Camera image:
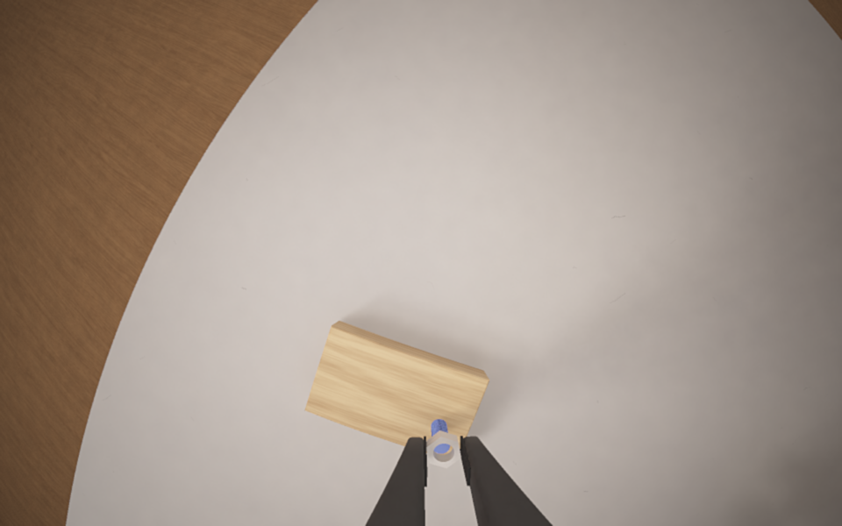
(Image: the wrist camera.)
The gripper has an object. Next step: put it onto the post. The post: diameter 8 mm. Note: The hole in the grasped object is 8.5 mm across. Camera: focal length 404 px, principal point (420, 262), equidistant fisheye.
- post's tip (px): (441, 446)
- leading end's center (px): (442, 445)
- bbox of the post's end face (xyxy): [432, 438, 450, 454]
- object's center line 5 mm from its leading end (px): (443, 451)
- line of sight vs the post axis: 25 degrees
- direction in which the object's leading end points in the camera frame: [0.00, 0.01, 1.00]
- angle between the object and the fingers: 0 degrees
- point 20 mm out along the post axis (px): (443, 467)
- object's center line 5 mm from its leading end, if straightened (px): (443, 451)
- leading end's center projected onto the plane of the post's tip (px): (442, 439)

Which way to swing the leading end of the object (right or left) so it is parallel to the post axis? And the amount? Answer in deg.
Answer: 0 degrees

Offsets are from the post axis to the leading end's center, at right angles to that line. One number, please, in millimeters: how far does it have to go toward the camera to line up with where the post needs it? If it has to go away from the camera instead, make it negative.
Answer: -3.5 mm

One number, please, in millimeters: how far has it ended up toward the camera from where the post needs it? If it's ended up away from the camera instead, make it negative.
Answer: +3.5 mm
